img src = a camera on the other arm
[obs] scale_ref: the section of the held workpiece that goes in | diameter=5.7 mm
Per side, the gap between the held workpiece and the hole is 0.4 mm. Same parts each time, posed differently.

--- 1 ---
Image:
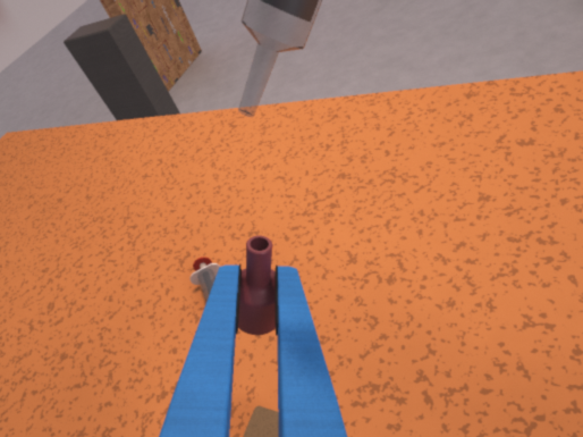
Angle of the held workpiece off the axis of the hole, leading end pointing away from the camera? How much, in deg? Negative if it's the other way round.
-13
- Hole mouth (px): [259, 243]
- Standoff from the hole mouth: 44.6 mm

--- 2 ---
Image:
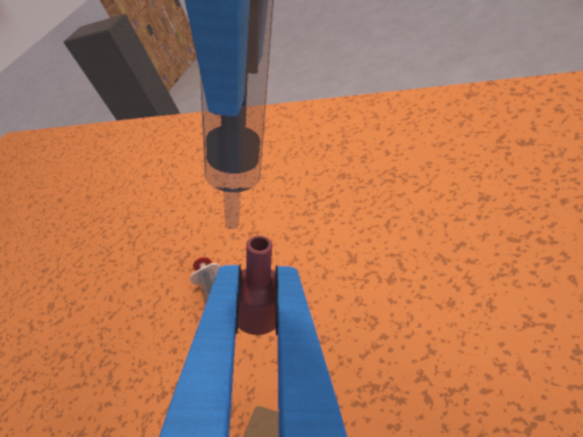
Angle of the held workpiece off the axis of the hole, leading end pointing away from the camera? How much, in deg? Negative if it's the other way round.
0
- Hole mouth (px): [259, 243]
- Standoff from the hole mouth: 7.1 mm

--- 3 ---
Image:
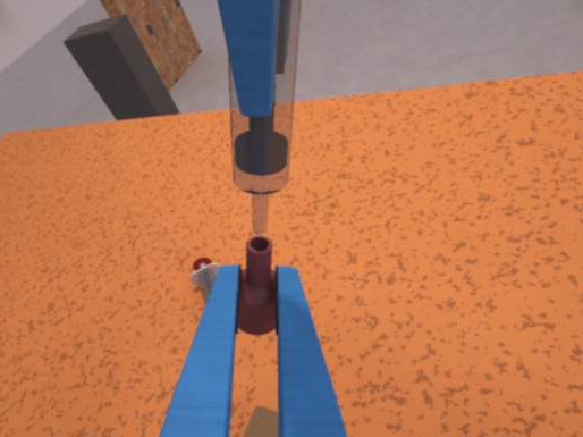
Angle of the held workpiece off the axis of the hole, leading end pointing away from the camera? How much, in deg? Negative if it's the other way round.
-3
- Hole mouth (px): [259, 243]
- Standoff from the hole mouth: 6.4 mm

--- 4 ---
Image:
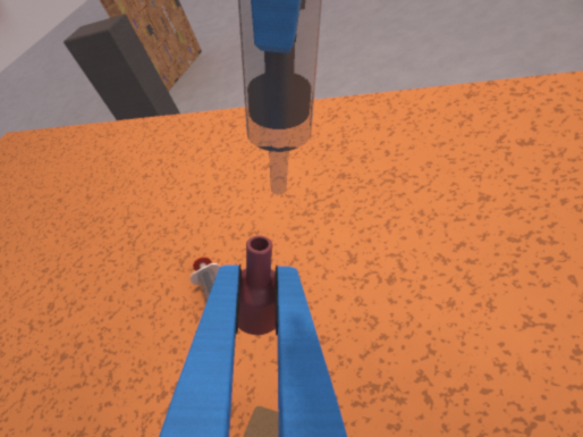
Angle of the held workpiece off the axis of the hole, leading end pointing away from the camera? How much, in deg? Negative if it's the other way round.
+5
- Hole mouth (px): [259, 243]
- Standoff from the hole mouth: 25.0 mm

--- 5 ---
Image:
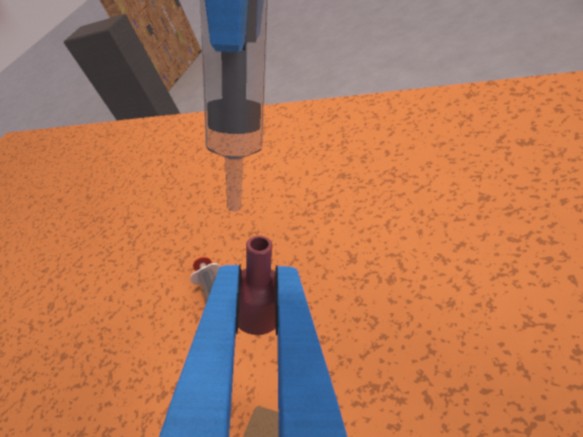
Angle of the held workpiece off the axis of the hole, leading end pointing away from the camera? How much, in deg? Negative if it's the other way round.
-15
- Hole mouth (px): [259, 243]
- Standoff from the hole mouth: 14.0 mm

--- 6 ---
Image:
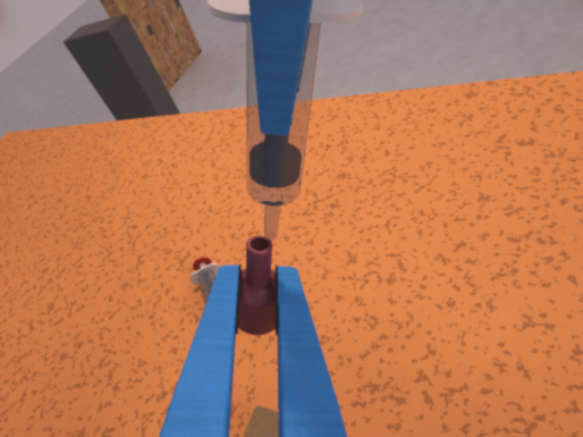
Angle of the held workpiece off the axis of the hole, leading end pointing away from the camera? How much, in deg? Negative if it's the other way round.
0
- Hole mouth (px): [259, 243]
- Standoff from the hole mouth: 2.3 mm

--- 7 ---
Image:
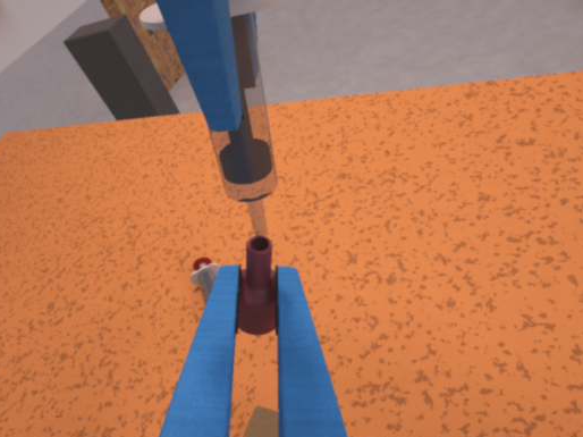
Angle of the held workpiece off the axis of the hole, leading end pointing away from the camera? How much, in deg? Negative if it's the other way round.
-1
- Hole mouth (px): [259, 243]
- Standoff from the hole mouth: 2.1 mm

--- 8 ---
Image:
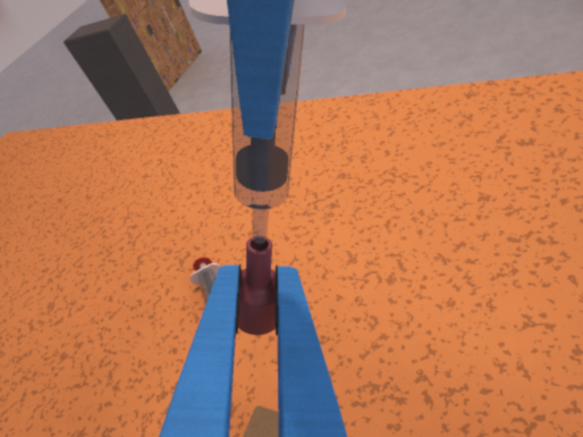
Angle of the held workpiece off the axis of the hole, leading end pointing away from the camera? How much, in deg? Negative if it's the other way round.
0
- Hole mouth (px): [259, 243]
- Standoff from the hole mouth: 2.5 mm
